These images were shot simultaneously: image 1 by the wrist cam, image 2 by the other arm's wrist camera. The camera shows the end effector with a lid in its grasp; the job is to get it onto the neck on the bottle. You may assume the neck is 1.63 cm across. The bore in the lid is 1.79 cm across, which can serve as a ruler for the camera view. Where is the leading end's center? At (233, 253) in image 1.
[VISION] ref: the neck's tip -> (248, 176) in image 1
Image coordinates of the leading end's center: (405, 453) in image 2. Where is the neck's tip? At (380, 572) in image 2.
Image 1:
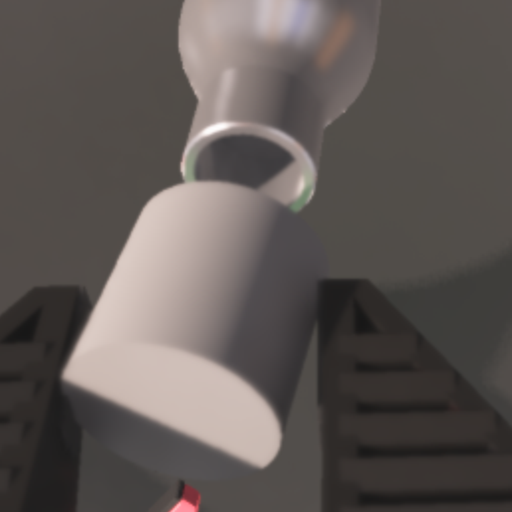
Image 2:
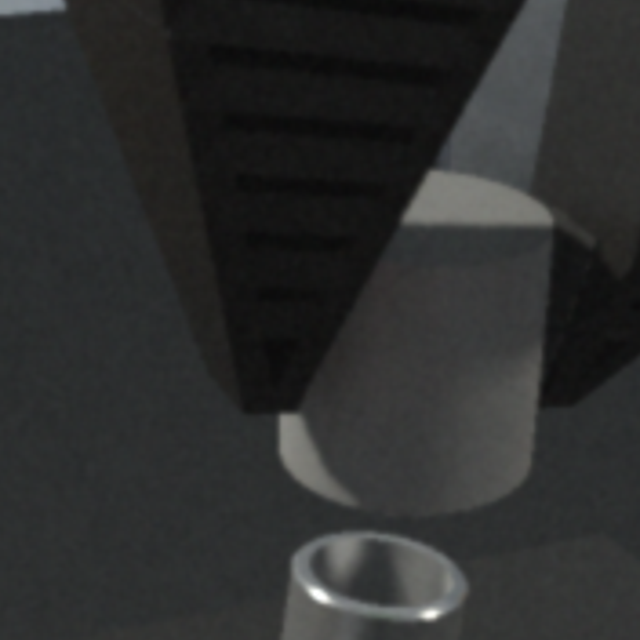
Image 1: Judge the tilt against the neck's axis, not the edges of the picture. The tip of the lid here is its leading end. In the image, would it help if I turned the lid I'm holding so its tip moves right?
No
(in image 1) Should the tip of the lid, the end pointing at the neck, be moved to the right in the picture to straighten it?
No
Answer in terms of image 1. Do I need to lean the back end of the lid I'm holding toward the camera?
Yes.
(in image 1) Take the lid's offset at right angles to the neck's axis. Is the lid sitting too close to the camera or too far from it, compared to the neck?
Too far
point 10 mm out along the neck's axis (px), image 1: (236, 234)
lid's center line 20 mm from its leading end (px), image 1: (179, 394)
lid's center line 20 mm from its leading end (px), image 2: (418, 244)
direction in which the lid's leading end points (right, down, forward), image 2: [-0.03, 0.87, 0.50]
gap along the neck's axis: 12.4 mm
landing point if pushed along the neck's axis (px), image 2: (384, 575)
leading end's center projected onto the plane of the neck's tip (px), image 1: (248, 180)
